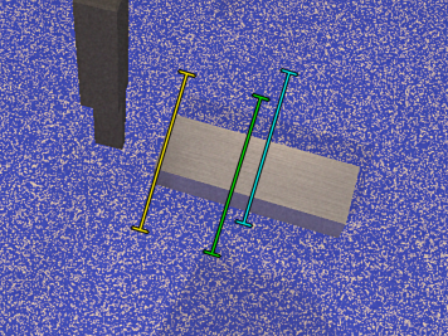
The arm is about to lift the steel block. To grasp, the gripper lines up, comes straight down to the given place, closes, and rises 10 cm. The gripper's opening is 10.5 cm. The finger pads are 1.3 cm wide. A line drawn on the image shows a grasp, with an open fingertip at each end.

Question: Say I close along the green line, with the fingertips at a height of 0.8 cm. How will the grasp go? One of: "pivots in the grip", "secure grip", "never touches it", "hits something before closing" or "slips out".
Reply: secure grip
